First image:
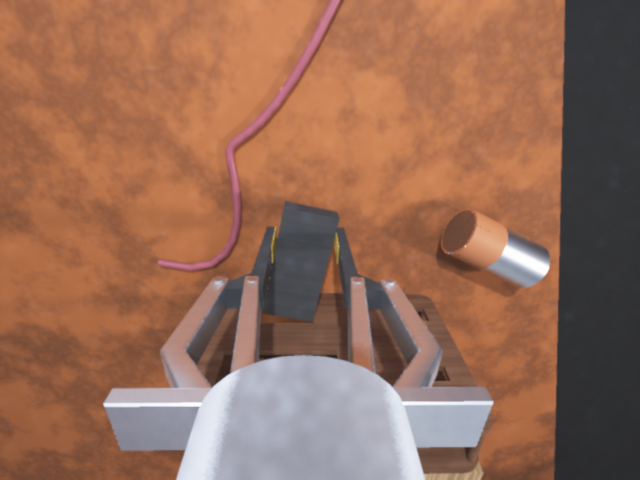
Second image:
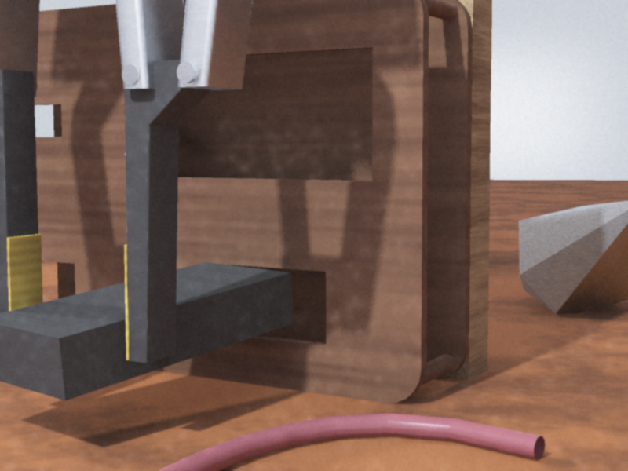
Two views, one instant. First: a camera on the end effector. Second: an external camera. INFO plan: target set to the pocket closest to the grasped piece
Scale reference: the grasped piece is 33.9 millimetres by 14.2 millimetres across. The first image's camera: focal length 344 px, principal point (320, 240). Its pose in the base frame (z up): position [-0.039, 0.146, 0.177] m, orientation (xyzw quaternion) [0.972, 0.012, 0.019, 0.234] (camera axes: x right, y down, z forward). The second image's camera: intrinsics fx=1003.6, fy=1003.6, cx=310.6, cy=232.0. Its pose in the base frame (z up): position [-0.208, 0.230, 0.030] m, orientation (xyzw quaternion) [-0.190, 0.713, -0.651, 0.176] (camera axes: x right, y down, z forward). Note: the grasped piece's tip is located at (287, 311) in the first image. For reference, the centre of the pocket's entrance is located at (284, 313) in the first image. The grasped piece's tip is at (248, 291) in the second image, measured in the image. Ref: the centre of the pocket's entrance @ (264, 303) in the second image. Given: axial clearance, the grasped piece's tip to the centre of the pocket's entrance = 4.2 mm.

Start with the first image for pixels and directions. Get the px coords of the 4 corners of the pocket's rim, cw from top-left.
(257, 303), (313, 304), (313, 323), (253, 322)
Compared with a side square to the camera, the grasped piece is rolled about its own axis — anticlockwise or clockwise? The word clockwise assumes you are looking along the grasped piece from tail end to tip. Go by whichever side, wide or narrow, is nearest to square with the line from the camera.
Anticlockwise
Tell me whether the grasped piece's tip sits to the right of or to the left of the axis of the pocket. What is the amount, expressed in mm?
2.5 mm right
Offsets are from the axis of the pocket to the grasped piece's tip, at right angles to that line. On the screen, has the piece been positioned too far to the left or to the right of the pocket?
It has been positioned too far to the right.
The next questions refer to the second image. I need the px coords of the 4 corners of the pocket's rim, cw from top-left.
(206, 263), (325, 271), (326, 345), (207, 332)
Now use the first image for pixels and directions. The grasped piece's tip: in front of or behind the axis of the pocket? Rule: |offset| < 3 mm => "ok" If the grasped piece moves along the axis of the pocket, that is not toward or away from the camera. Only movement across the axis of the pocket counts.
In front
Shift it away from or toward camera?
Away
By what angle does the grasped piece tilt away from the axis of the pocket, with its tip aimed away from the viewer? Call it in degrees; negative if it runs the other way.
-5
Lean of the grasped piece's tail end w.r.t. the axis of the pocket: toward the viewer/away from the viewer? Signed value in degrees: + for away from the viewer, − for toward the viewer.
5
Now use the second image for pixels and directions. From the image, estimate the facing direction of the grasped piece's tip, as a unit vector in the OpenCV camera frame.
[0.66, -0.16, 0.73]
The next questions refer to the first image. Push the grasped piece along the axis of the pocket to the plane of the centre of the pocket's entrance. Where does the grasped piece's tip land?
(288, 316)
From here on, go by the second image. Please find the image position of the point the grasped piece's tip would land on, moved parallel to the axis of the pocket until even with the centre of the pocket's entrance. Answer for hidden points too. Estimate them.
(256, 289)
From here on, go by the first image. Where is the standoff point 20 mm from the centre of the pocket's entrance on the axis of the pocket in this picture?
(284, 289)
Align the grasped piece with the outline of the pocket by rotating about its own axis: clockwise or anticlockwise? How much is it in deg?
0 degrees
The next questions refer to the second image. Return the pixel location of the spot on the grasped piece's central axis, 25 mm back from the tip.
(182, 310)
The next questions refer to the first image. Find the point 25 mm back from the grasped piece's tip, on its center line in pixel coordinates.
(295, 280)
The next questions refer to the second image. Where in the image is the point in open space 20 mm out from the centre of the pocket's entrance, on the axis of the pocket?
(224, 313)
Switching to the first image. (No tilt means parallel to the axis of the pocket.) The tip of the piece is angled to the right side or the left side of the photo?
It is angled to the left side.
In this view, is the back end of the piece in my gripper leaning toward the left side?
No
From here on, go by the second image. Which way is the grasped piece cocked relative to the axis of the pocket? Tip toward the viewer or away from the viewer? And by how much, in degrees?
13 degrees toward
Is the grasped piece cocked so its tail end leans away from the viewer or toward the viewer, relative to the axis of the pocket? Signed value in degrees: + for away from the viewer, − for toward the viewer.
13
